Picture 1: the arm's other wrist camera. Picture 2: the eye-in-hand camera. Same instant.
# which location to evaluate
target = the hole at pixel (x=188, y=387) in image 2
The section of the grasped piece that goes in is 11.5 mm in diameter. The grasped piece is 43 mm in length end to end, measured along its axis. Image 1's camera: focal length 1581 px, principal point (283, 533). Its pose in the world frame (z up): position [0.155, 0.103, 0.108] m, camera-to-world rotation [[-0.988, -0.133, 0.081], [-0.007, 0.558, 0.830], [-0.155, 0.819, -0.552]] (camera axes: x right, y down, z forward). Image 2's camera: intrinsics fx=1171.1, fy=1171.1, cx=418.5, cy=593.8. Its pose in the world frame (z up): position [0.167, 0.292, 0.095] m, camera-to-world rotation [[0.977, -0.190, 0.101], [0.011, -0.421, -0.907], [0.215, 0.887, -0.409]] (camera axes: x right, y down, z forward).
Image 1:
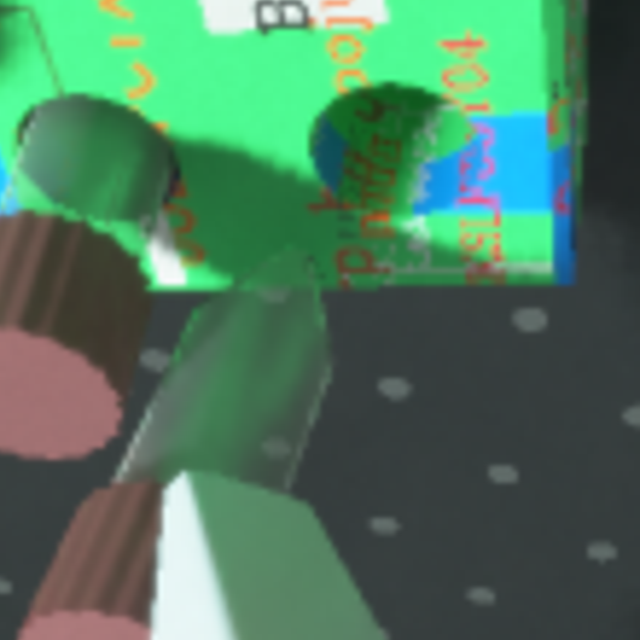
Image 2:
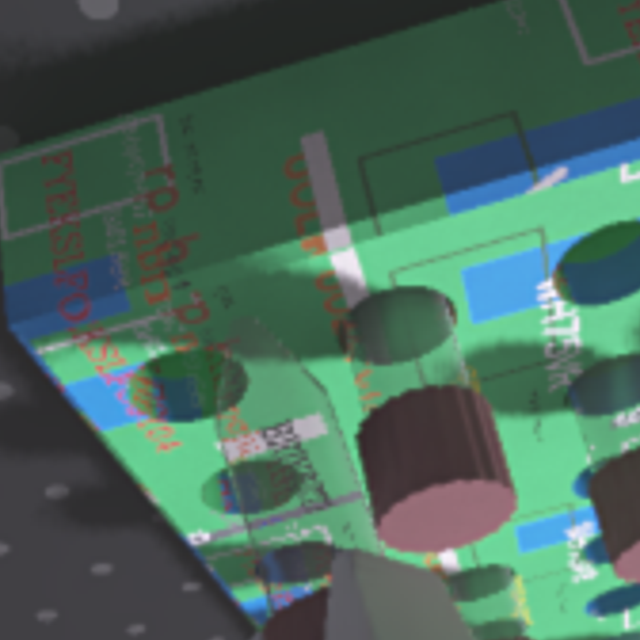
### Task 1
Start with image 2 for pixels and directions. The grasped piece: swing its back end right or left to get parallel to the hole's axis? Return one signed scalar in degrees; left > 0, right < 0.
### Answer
7
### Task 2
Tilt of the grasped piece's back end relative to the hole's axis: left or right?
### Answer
right
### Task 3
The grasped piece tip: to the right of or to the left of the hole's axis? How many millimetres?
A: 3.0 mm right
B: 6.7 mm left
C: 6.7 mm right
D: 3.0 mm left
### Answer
C
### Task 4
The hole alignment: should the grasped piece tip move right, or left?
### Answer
left
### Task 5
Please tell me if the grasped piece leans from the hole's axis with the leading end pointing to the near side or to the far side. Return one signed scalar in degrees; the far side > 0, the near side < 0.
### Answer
-6
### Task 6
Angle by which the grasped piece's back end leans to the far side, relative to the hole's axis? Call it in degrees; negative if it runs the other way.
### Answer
6
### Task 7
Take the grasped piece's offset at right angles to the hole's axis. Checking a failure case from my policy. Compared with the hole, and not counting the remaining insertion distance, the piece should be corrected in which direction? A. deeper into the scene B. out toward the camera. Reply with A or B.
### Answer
A
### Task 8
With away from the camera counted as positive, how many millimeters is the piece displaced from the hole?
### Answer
-11.4 mm
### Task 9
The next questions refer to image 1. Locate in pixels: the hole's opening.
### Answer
(395, 153)
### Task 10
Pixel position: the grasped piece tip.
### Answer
(295, 261)
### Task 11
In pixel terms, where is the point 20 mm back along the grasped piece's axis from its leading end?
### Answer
(224, 435)
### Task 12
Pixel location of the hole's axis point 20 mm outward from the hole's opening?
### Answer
(360, 355)
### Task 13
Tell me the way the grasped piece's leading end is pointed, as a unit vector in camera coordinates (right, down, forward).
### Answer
[0.26, -0.74, 0.62]
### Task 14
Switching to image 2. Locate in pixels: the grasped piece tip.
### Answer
(243, 324)
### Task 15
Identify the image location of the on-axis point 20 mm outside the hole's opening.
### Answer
(214, 548)
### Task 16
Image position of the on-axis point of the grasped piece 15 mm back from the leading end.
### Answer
(286, 453)
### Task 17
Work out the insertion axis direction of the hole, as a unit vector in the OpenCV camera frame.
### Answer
[-0.21, -0.89, 0.41]
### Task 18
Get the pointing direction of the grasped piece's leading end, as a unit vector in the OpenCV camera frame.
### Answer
[-0.32, -0.90, 0.30]
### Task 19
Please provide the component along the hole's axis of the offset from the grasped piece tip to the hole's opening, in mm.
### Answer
1.7
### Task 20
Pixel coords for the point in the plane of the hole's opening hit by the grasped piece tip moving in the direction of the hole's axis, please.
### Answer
(240, 311)
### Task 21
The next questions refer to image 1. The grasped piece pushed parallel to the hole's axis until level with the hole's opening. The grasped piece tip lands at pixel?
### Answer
(298, 246)
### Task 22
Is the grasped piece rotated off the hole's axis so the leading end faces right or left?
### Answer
right
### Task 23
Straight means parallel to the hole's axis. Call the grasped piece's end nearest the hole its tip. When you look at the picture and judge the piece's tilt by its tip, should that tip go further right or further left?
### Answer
The tip should go further left.
